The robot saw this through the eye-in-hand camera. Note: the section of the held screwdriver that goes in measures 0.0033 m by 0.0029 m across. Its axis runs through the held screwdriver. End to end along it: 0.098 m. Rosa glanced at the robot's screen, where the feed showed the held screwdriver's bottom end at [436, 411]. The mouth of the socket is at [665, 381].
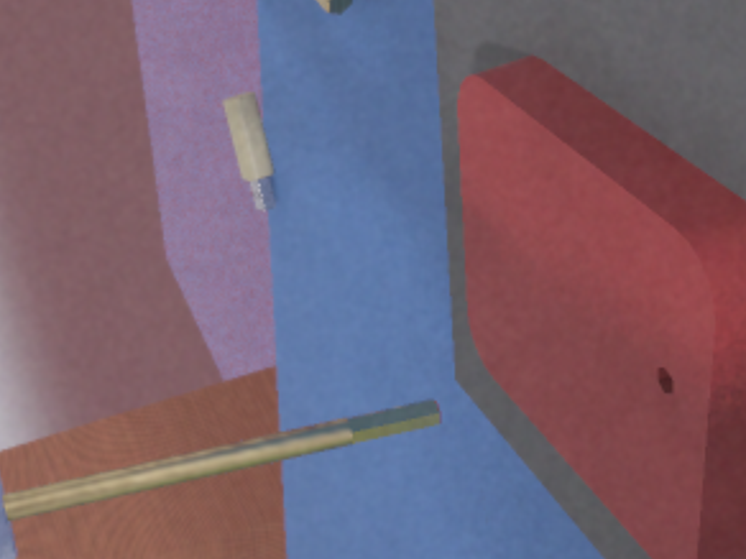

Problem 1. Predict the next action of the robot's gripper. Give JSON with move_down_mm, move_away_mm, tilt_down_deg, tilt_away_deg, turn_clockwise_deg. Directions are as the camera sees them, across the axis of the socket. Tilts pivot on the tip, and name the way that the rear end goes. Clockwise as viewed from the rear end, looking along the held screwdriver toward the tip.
{"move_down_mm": 4.3, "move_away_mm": 7.1, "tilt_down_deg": 4, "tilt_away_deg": -2, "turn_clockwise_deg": 0}
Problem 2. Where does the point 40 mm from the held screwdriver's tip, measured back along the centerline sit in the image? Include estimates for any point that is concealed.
[93, 488]
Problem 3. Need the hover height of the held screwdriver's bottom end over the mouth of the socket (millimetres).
27.5 mm
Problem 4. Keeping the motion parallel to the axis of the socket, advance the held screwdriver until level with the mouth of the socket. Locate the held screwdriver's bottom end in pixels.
[681, 337]
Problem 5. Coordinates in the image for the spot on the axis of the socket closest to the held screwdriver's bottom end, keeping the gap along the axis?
[431, 450]
